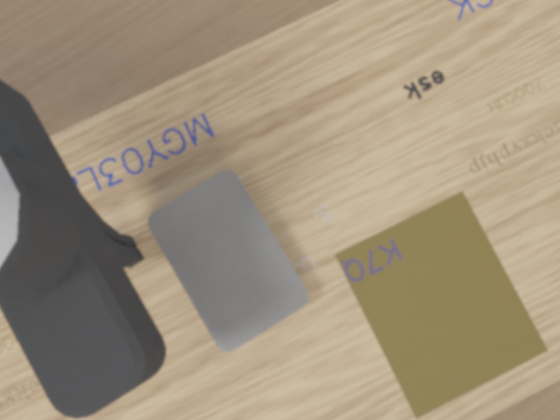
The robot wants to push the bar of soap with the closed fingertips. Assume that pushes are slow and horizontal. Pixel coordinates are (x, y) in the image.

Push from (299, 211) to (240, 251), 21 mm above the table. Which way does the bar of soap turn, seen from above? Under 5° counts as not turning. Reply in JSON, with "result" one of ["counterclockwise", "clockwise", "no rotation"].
{"result": "no rotation"}
